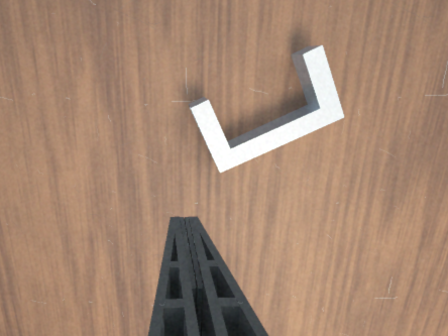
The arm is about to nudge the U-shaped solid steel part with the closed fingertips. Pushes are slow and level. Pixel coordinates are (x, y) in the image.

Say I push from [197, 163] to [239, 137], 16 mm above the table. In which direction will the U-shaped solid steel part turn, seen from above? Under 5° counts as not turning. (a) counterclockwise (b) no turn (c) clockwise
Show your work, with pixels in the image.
In the image, it goes mostly right.
The center of mass is at [267, 119].
The push's line passes through the center of mass.
Pushing right, through the center of mass, slides it with almost no turn.
Answer: b
